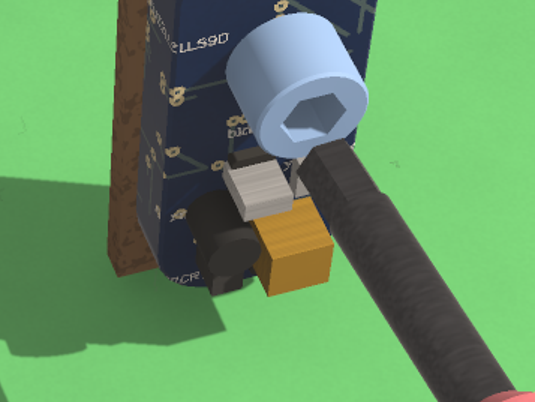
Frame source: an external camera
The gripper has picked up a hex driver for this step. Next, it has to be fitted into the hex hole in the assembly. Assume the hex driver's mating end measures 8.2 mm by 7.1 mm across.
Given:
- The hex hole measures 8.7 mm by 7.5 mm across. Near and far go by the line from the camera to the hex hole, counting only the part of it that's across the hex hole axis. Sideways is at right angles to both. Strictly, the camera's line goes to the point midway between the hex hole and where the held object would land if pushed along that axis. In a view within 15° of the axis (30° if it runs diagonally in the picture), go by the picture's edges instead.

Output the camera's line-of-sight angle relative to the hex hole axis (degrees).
53

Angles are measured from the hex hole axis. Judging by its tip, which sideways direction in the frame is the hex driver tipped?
Left

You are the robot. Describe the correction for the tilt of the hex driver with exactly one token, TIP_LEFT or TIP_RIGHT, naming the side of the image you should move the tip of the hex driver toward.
TIP_RIGHT

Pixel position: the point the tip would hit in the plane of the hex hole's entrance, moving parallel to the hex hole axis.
(313, 140)

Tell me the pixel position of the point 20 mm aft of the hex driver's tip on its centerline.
(398, 275)

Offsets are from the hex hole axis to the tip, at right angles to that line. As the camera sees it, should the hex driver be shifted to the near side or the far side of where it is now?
the near side

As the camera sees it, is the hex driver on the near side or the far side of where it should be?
the far side

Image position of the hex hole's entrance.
(313, 118)

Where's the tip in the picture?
(324, 159)

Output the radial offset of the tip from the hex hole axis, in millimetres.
4.2
